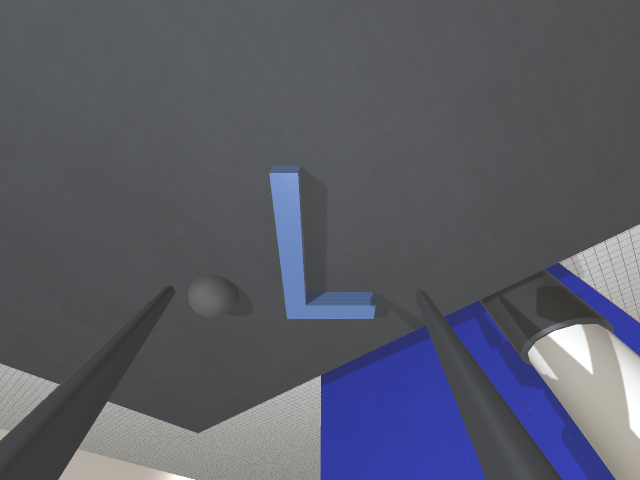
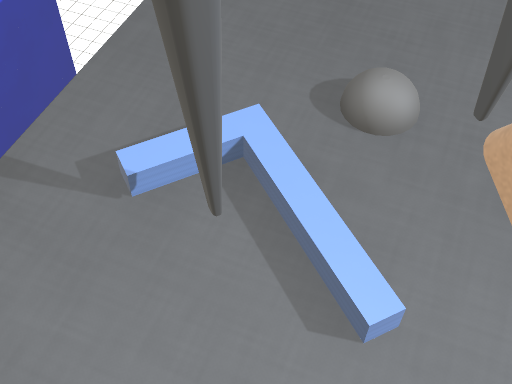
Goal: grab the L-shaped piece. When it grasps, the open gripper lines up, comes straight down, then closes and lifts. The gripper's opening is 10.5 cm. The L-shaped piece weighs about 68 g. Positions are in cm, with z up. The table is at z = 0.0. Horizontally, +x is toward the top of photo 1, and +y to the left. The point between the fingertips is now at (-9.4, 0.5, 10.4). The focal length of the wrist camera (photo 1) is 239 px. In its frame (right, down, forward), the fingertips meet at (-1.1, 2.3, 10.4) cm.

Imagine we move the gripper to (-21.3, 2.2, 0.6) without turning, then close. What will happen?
A finger hits the L-shaped piece on the way in.
